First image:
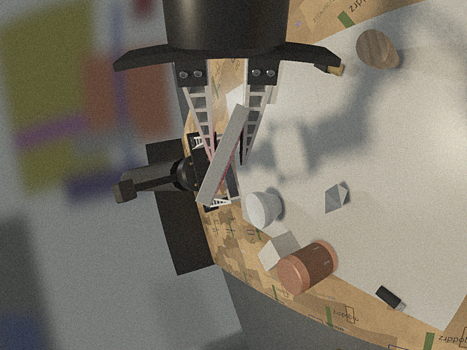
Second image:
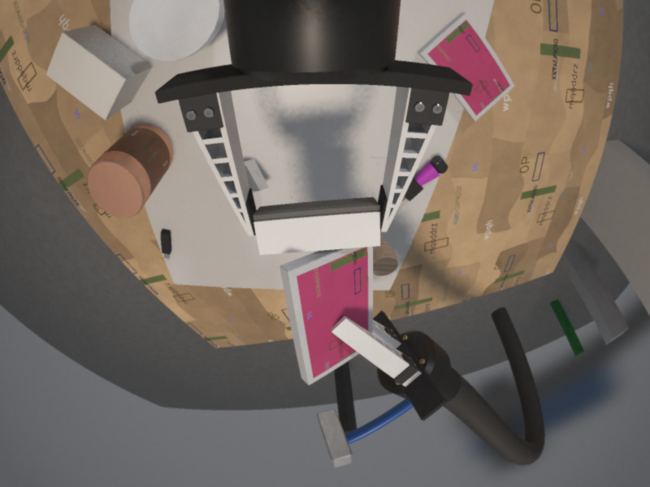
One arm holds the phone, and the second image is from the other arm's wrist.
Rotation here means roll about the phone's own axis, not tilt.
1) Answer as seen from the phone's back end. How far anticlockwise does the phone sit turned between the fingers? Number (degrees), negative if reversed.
-24

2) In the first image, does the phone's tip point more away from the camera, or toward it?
Away
